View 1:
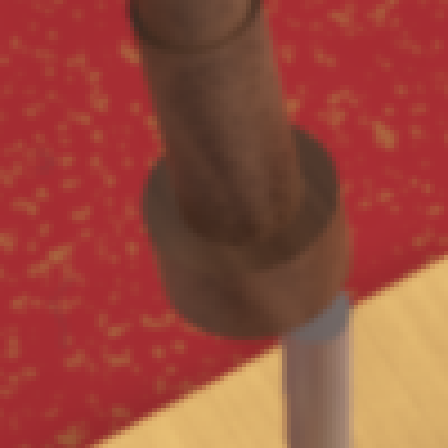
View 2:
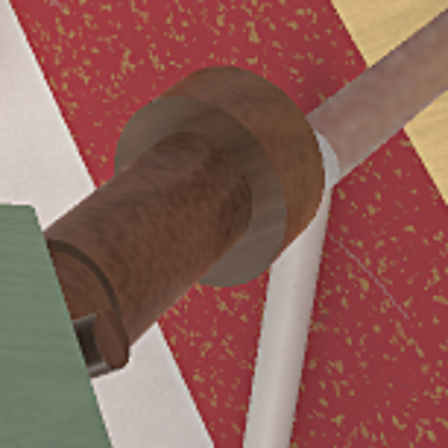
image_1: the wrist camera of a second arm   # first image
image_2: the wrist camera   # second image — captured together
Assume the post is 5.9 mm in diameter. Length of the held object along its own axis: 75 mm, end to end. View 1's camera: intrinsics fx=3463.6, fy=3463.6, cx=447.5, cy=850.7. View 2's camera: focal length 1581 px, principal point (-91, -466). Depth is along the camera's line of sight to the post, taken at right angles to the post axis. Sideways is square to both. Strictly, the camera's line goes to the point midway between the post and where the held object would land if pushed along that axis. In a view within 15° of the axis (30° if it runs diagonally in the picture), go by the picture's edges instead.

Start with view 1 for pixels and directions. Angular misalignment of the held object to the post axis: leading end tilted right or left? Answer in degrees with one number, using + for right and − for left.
+6
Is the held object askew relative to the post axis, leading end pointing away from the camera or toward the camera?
toward
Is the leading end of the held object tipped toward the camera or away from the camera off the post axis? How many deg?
11° toward
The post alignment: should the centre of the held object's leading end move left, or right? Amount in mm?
5 mm right
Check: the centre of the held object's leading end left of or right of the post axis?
left
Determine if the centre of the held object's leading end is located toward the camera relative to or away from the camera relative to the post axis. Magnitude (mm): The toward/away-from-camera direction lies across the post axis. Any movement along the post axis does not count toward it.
0 mm
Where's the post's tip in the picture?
(315, 310)
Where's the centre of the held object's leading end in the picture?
(256, 263)
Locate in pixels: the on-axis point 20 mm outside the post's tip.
(312, 193)
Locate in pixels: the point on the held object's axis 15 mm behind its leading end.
(227, 140)
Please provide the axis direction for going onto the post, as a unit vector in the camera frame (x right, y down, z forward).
[-0.03, 0.30, 0.95]
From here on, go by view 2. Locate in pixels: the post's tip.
(310, 158)
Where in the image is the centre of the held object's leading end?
(240, 154)
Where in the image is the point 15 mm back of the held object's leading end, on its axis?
(161, 222)
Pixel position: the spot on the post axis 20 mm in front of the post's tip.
(178, 263)
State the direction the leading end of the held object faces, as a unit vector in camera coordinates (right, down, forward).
[0.58, -0.04, 0.81]
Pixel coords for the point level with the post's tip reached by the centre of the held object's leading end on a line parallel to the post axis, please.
(300, 108)
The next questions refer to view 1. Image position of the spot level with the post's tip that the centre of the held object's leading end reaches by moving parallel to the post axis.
(259, 316)
